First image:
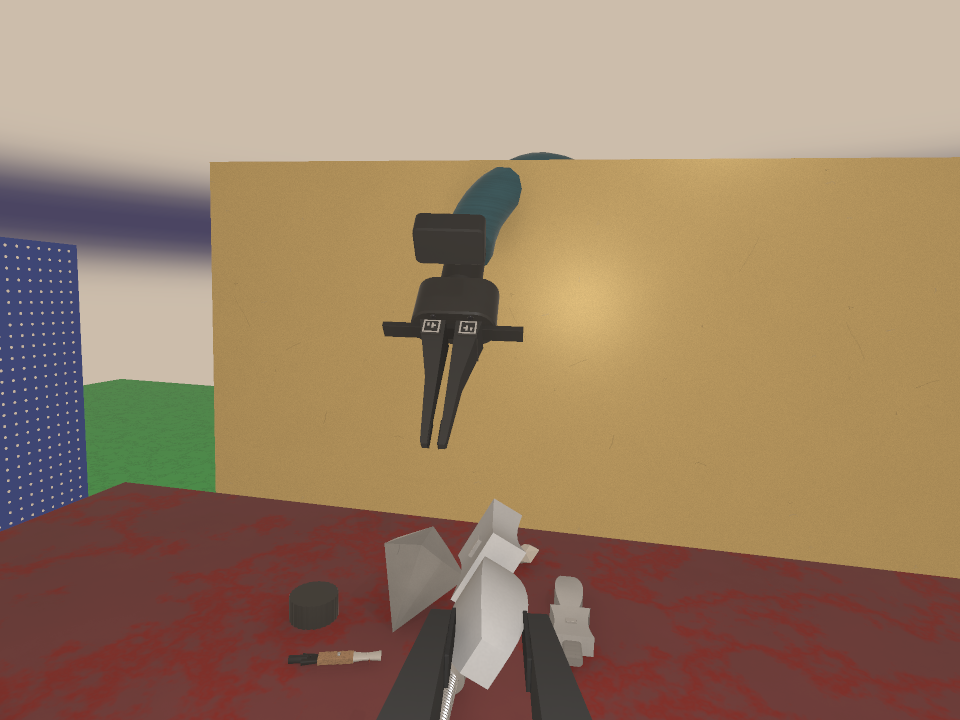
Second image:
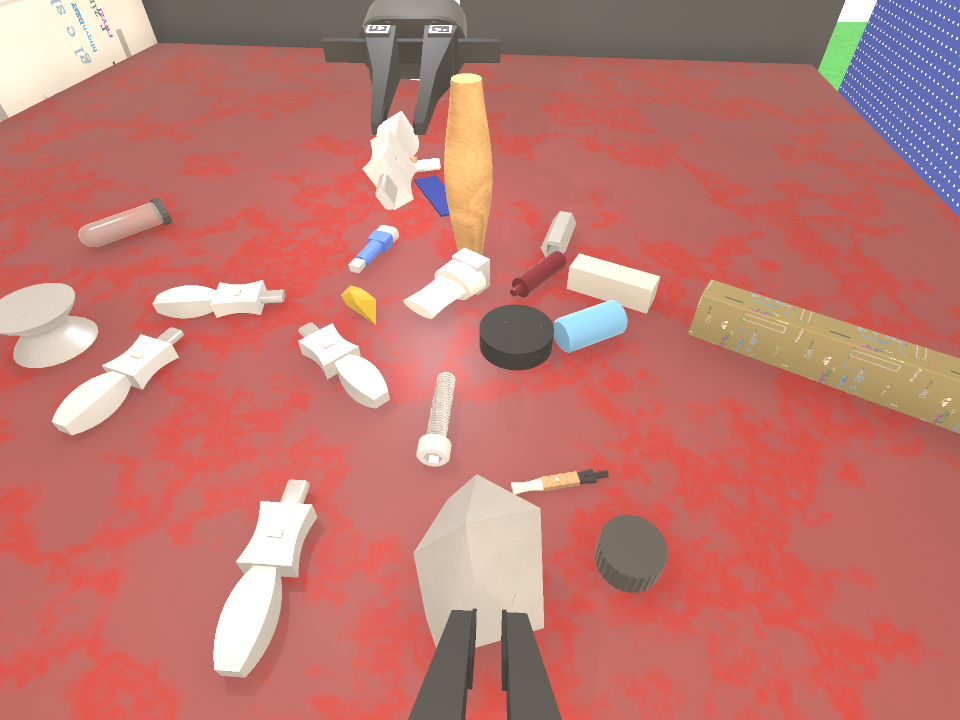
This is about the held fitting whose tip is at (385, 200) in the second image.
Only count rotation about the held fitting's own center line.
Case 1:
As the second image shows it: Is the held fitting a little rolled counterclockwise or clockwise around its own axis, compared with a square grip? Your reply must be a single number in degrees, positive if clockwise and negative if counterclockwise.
-30
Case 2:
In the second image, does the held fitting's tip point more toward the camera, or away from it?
Toward
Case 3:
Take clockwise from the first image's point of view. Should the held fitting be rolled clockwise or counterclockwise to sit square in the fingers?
Counterclockwise
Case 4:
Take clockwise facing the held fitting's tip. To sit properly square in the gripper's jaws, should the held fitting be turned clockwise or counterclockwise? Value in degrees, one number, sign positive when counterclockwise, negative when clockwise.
-30
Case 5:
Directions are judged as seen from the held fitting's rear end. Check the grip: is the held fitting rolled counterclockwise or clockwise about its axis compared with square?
Clockwise
